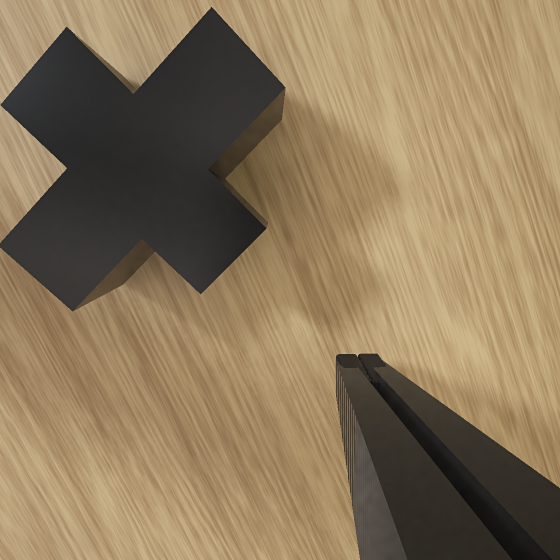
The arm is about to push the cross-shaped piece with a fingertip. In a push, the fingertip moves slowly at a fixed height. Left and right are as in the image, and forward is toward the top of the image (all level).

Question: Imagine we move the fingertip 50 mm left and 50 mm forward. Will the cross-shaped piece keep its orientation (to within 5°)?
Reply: Yes.

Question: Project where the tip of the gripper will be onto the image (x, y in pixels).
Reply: (190, 209)

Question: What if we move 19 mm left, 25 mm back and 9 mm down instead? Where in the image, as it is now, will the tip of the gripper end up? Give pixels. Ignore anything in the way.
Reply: (292, 430)
